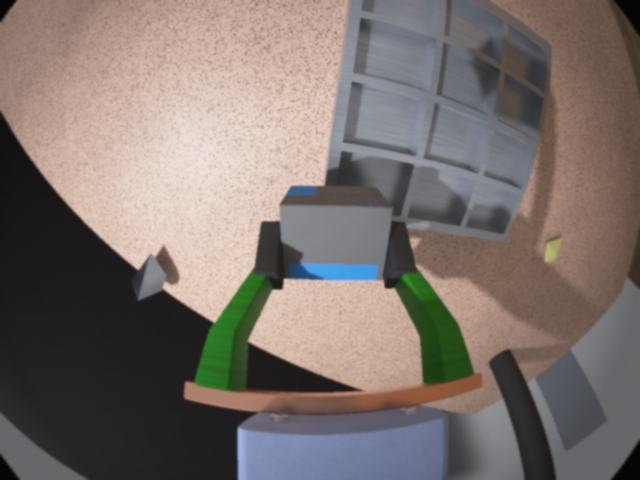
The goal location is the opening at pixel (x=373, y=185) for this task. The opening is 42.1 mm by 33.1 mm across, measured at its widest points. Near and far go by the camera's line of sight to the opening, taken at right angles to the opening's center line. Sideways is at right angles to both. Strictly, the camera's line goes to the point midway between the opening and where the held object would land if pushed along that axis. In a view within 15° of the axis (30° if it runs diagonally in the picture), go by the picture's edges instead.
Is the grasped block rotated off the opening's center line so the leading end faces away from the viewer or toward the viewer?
Away

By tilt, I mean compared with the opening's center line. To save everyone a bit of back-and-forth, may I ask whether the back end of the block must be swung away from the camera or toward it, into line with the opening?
Away

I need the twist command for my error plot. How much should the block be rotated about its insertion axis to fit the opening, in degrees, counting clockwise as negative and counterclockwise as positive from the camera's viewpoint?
-7°

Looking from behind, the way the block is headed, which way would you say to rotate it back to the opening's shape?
Clockwise.

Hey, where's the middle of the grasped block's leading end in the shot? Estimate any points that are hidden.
(333, 216)

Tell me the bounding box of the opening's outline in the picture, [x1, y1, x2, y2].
[332, 150, 414, 216]

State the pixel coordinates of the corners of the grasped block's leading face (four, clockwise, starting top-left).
(291, 185), (376, 187), (370, 246), (293, 244)

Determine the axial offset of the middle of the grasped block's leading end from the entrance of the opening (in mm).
19 mm

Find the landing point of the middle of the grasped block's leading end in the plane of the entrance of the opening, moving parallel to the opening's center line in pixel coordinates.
(331, 202)
